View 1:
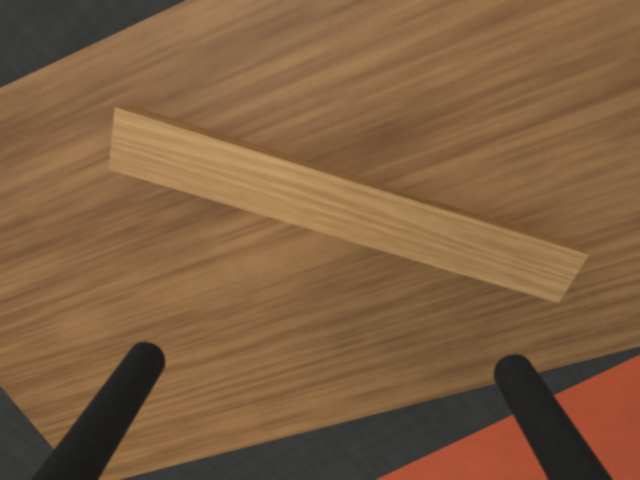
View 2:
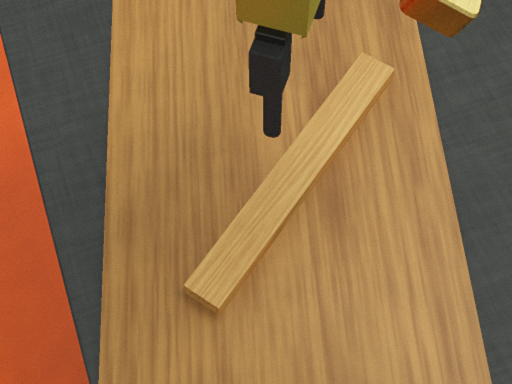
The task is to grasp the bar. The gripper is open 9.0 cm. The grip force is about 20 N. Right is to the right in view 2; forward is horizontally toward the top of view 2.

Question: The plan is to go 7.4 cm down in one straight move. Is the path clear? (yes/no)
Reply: yes
